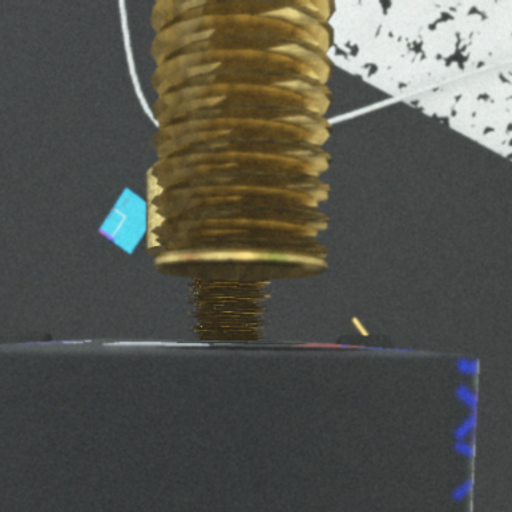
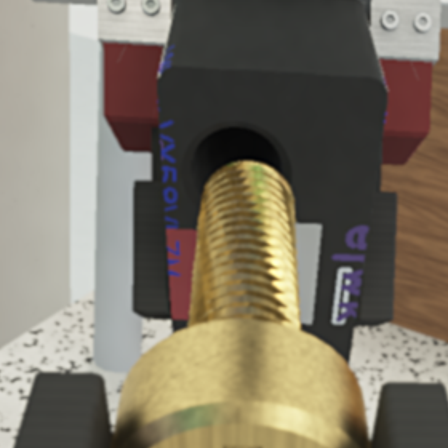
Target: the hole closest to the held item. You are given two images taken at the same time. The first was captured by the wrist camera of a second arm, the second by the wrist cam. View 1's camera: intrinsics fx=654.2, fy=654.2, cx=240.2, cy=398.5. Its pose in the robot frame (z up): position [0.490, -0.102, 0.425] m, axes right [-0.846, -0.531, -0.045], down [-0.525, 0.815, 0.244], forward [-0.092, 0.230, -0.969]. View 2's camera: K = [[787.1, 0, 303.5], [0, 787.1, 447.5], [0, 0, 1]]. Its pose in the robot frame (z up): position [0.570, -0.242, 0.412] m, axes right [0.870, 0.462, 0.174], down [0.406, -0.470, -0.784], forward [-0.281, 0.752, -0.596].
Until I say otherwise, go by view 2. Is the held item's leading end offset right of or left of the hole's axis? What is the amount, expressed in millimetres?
Right, 2.5 mm
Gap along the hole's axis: 8.3 mm

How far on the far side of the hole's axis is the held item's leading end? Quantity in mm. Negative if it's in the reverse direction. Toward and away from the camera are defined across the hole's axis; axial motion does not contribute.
+1.6

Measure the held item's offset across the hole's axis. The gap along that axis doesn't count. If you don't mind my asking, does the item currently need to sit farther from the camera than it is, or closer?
closer
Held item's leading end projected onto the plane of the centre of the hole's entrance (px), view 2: (247, 183)
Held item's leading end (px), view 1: (240, 273)
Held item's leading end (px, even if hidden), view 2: (247, 202)
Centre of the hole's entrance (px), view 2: (236, 175)
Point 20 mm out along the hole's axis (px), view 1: (265, 162)
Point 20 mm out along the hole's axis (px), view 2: (234, 223)
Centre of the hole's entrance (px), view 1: (262, 348)
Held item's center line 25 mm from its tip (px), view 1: (243, 38)
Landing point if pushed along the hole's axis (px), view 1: (239, 347)
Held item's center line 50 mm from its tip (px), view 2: (244, 351)

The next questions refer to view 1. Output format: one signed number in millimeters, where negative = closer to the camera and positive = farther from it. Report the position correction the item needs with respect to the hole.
-1.4

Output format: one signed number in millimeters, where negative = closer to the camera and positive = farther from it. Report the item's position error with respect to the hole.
1.4
